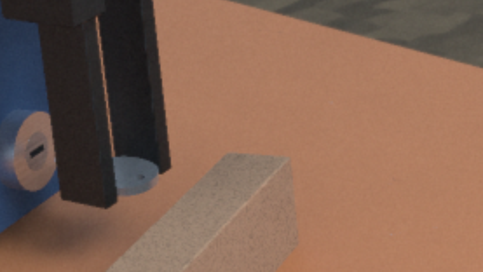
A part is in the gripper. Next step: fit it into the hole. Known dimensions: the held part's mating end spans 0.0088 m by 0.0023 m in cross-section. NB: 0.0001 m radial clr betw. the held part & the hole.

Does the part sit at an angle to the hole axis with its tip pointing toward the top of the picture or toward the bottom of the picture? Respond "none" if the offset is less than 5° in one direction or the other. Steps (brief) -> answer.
Tip at (56,155)
30 mm back along its center line: (120,175)
If it were straight, that would be at (124,164)
The difference has a component of 11.2 px toward the bottom of the picture
At about 2.76 px/mm, that's 11.2 / 2.76 = 4.1 mm
Its tail end leans asin(4.1 / 30) = 8° that way, so its tip points toward the top of the picture
Answer: up
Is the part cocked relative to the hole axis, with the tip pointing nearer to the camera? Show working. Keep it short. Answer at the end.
Tip at (56,155)
30 mm back along its center line: (120,175)
If it were straight, that would be at (124,164)
The difference has a component of 2.0 px nearer to the camera
At about 1.45 px/mm, that's 2.0 / 1.45 = 1.4 mm
Its tail end leans asin(1.4 / 30) = 3° that way, so its tip points further from the camera
Answer: no
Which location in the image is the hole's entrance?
(36,151)
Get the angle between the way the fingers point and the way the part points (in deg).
95°
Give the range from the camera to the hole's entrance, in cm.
69.2 cm
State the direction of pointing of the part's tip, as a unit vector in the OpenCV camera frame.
[-0.78, -0.20, 0.59]
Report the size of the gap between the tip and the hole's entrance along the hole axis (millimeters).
8.5 mm
